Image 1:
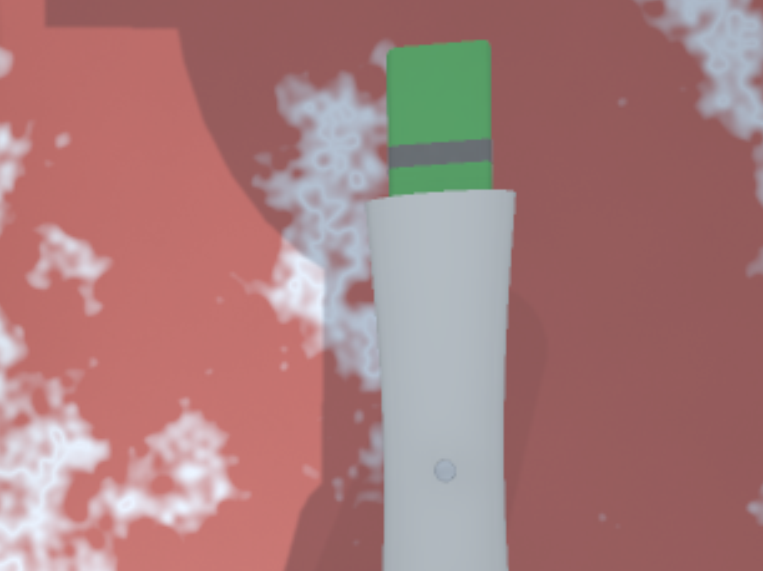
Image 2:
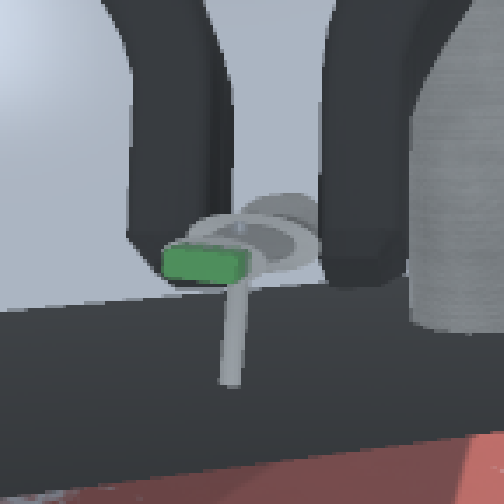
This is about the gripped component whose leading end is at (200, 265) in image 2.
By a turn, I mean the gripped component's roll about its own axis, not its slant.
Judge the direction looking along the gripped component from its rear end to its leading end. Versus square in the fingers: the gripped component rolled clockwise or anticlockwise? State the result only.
anticlockwise
